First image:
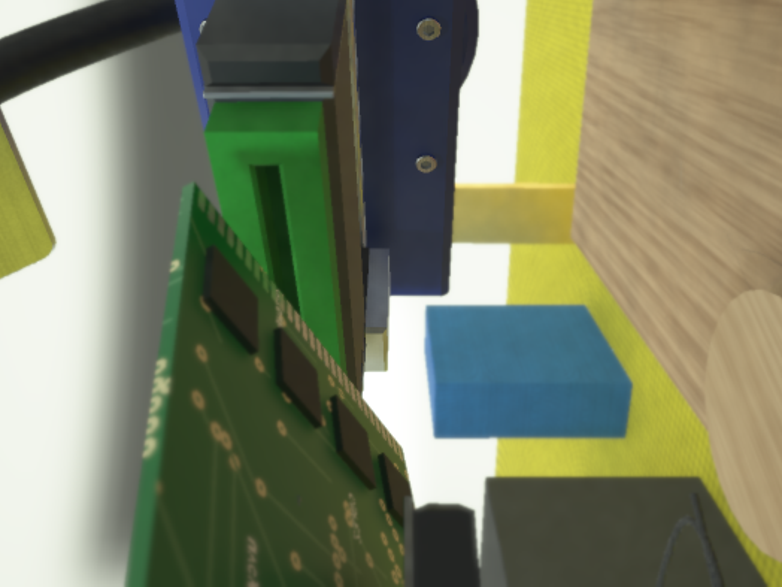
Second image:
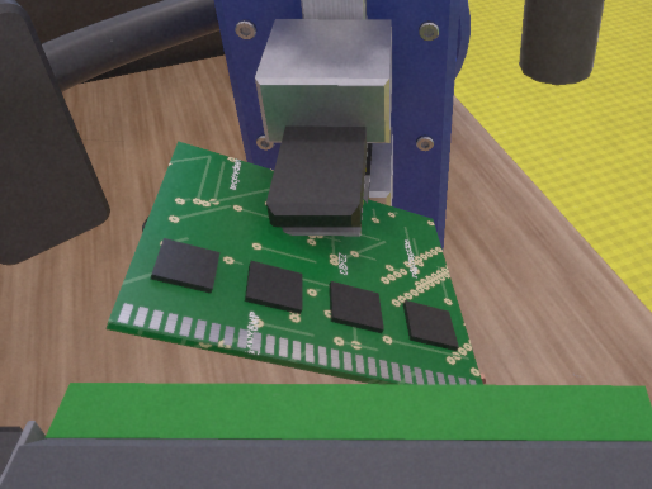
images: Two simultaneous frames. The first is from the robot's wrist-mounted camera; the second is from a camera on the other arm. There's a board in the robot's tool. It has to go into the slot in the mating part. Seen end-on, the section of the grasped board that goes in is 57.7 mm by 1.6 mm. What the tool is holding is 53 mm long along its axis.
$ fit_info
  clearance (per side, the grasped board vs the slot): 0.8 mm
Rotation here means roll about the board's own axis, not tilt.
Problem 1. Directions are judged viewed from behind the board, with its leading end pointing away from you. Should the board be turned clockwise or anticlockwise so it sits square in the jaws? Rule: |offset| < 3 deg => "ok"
Clockwise
